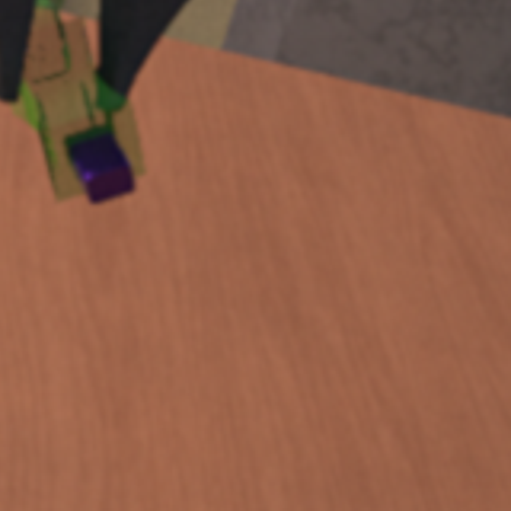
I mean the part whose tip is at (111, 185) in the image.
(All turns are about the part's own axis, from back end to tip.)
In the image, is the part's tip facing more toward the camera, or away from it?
Toward
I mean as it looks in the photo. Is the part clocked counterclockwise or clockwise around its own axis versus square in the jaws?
Counterclockwise
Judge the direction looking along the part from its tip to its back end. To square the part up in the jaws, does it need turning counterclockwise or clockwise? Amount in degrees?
Clockwise, 26.8 degrees
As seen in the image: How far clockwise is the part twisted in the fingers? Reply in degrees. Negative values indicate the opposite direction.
-26.8
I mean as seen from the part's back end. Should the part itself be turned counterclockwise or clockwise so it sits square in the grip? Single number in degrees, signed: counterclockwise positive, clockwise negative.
26.8
